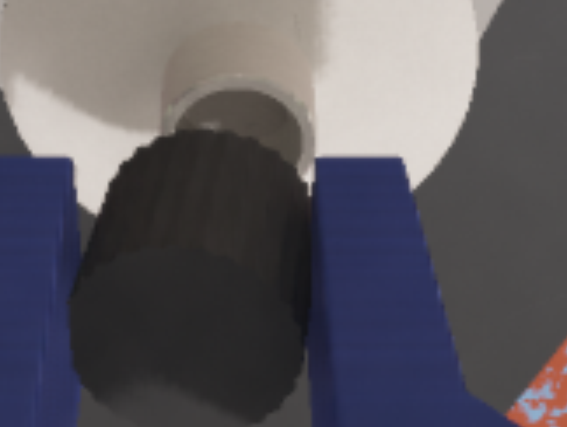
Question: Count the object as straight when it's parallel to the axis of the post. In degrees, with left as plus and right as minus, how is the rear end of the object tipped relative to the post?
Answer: +6.6°
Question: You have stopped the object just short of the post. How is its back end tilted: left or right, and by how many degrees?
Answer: Left, 6.6°
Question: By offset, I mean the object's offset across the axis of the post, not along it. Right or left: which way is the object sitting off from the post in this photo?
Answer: left
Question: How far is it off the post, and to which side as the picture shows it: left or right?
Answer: 2.6 mm to the left
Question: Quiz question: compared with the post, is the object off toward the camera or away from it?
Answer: Away from it
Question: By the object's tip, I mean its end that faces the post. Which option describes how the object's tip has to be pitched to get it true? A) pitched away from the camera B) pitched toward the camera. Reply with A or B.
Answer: B
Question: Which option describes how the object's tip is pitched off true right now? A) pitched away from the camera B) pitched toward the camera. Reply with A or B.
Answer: A
